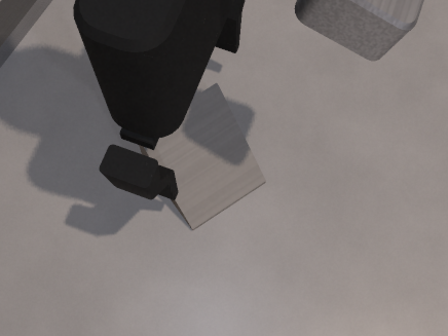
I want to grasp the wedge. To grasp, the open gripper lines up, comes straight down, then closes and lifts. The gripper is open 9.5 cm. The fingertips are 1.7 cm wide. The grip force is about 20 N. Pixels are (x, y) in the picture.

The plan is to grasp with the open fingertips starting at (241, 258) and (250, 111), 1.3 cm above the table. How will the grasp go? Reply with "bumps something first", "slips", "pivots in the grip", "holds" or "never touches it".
slips
